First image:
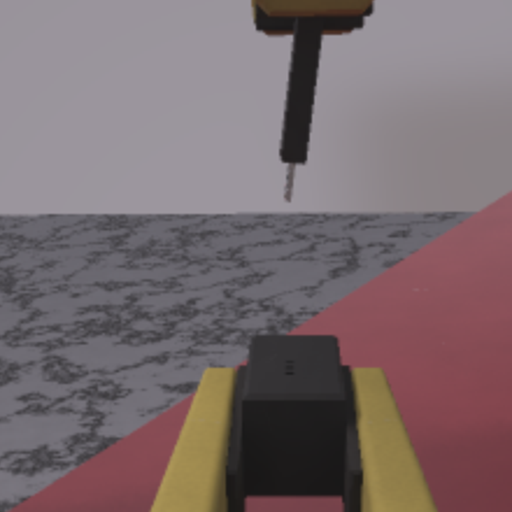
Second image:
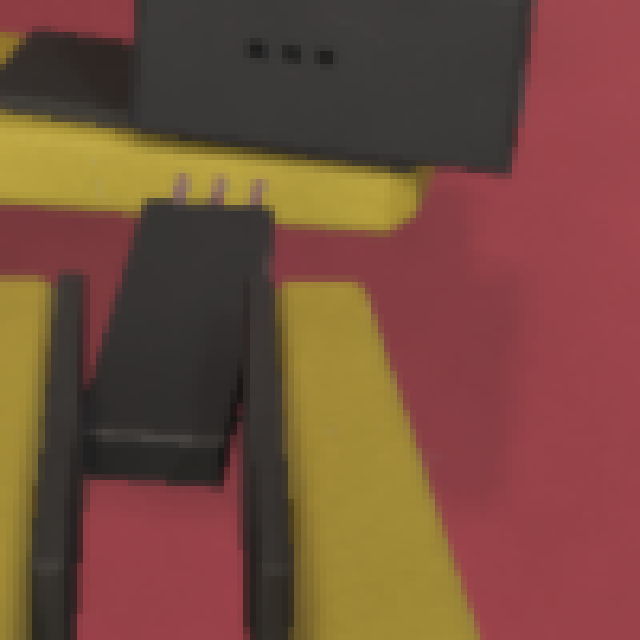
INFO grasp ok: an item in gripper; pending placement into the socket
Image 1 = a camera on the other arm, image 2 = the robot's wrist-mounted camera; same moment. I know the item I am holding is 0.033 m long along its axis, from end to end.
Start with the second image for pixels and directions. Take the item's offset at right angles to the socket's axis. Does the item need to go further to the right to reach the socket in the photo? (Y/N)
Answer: Y

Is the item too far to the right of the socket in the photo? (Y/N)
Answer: N

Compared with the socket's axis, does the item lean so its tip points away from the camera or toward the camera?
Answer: Toward

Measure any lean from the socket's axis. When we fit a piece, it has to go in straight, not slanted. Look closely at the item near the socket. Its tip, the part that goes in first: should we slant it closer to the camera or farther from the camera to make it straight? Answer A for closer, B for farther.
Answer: B

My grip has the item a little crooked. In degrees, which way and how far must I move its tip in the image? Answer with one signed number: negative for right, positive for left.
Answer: -4°

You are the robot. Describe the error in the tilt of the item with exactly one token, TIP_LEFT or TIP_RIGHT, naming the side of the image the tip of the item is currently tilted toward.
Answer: TIP_LEFT
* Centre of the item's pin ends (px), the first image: x=287, y=198
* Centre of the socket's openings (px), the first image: x=290, y=367
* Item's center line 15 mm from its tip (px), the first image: x=300, y=92
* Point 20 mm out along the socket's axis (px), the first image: x=289, y=238
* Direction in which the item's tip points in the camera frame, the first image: [-0.12, 0.95, 0.28]
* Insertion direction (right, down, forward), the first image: [0.00, 0.95, 0.32]
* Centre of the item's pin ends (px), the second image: x=221, y=181
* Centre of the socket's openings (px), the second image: x=291, y=55
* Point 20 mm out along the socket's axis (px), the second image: x=251, y=154
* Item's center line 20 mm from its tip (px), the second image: x=179, y=343
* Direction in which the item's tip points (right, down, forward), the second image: [0.14, -0.52, 0.84]
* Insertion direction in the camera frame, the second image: [0.17, -0.41, 0.89]
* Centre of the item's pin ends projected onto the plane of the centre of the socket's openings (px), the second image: x=276, y=49
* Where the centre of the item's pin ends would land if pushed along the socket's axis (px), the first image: x=287, y=369

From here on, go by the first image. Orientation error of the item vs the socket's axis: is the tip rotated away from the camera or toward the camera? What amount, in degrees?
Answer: 2° toward

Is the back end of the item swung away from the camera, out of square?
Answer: Yes

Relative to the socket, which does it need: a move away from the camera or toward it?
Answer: away

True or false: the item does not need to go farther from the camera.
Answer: False
